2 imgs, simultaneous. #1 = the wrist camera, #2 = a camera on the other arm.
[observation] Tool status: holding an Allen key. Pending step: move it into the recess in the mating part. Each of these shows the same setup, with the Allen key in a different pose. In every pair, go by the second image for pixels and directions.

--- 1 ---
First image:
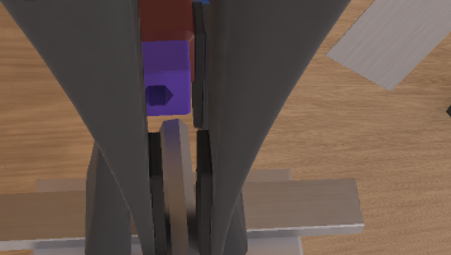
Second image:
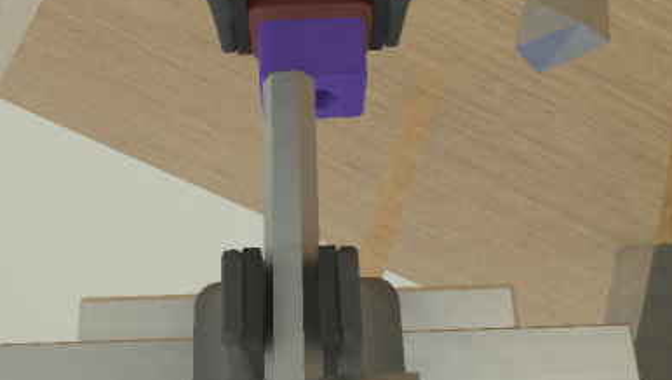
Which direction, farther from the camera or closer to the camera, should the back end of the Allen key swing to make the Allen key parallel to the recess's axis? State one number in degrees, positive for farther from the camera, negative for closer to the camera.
-2

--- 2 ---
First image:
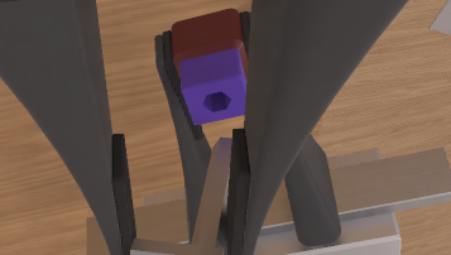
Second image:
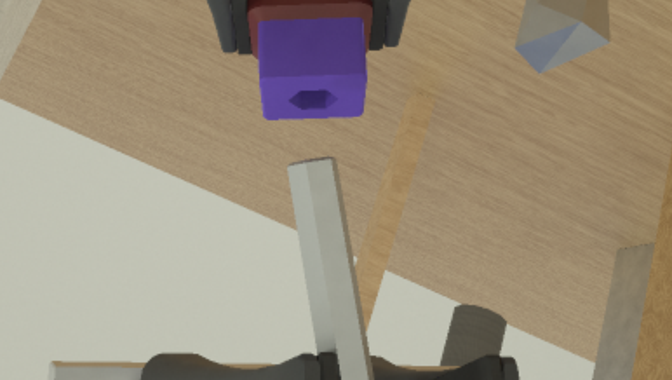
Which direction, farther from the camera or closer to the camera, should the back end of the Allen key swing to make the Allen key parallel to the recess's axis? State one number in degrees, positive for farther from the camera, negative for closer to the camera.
-19

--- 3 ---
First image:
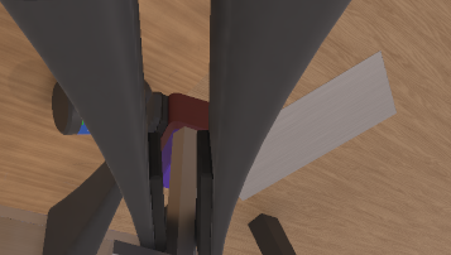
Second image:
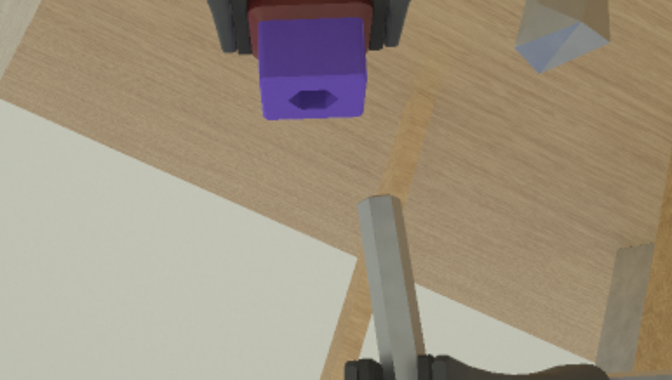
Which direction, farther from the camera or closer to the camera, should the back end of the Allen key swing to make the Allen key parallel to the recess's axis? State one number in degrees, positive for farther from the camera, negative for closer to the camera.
-4

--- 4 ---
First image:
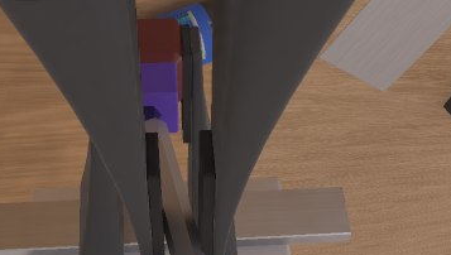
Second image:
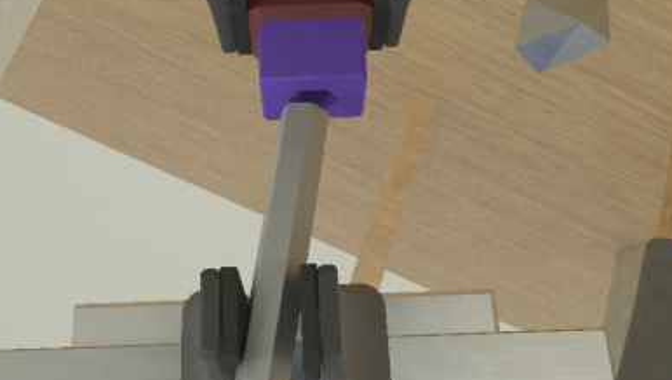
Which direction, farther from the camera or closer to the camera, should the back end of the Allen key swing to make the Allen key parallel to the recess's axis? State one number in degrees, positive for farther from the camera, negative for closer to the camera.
+1

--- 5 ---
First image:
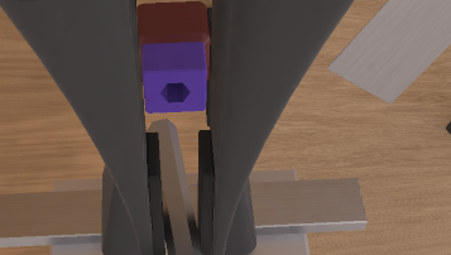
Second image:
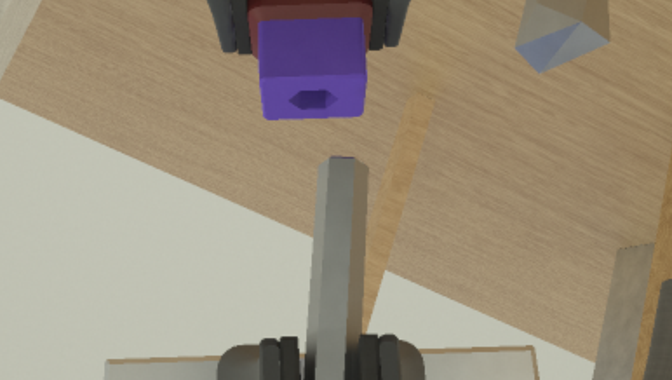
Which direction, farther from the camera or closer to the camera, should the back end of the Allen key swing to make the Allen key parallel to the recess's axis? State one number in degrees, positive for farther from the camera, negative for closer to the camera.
0
